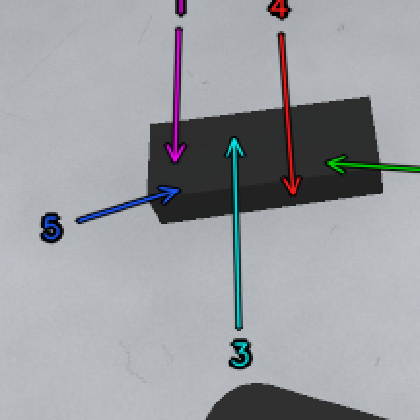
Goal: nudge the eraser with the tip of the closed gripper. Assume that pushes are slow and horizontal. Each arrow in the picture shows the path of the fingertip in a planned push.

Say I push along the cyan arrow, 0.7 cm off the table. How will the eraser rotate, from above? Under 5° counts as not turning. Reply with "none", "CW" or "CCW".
CW
